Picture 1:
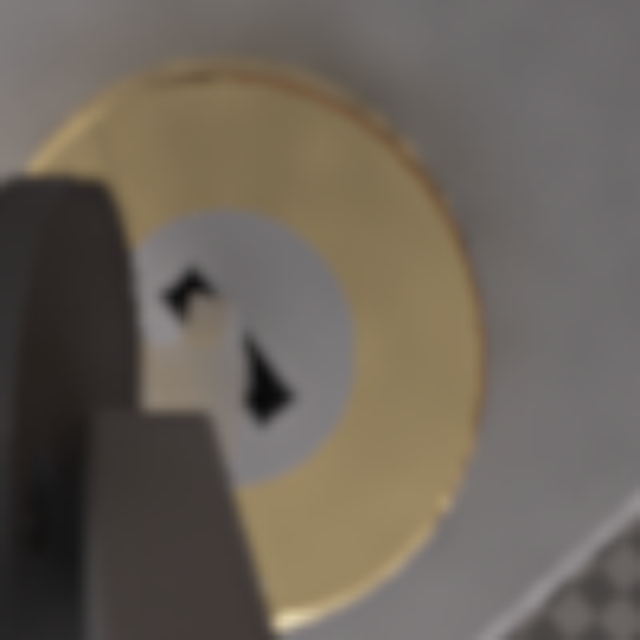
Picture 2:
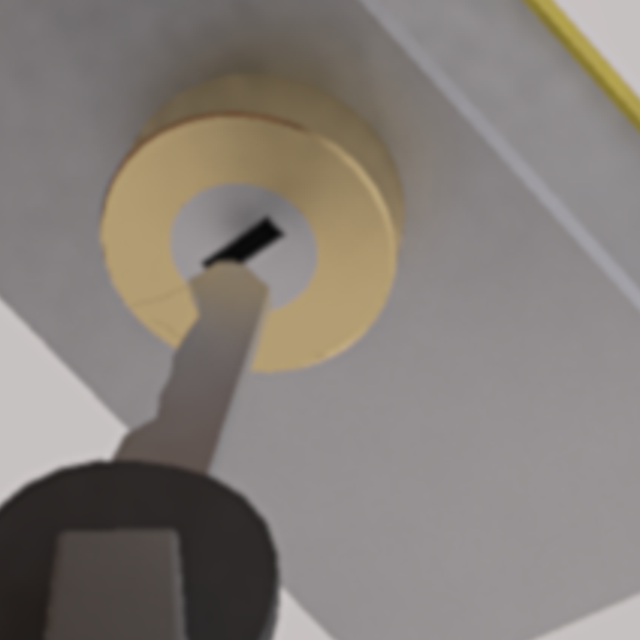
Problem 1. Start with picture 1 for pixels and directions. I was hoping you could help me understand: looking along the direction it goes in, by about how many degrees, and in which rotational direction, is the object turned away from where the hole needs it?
40° clockwise
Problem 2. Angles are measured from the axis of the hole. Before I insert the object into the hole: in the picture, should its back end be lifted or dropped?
Dropped
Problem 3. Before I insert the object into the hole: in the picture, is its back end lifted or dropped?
Lifted
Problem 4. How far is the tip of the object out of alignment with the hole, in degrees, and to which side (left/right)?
11 degrees, right
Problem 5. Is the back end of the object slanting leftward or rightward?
It slants leftward.
